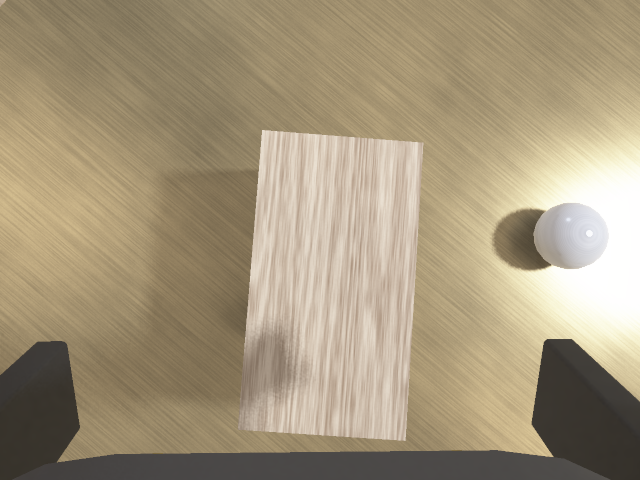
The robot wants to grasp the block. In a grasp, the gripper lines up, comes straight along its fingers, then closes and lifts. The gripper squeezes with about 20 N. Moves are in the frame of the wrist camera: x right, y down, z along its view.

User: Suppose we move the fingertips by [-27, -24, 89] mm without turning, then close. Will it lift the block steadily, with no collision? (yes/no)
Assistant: no

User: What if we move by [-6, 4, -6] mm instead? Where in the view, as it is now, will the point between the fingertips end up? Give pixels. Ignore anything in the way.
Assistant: [279, 410]

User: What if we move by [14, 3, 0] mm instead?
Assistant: [370, 396]
